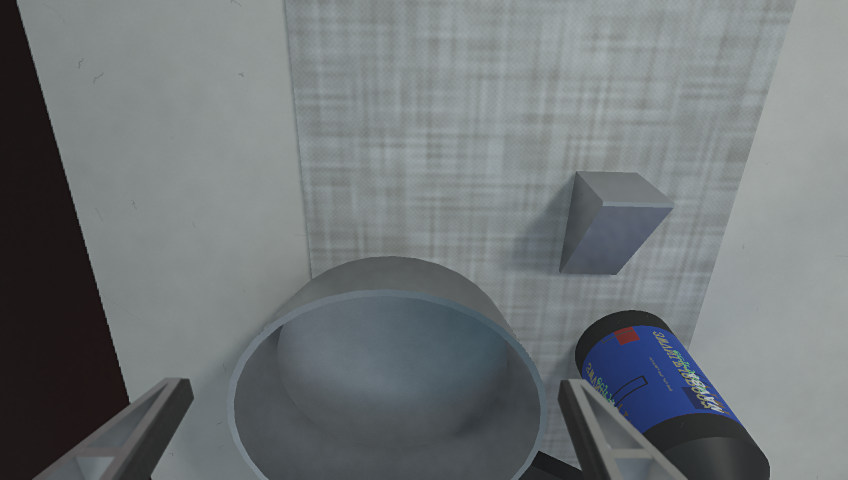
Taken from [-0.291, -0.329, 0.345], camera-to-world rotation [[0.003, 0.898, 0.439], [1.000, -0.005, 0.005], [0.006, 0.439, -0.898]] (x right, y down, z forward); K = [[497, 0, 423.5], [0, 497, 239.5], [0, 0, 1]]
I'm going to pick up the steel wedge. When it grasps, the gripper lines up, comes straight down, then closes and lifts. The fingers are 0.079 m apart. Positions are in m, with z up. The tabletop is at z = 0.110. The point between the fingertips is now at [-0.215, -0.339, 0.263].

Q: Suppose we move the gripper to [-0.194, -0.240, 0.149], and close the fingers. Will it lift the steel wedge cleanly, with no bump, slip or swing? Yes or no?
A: No

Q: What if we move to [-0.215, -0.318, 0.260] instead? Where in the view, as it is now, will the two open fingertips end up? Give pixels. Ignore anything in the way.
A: [294, 379] and [652, 380]

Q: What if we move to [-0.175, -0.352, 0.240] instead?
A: [210, 437] and [481, 437]

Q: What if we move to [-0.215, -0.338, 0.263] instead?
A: [197, 387] and [563, 389]

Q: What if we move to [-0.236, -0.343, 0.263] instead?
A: [153, 307] and [553, 309]
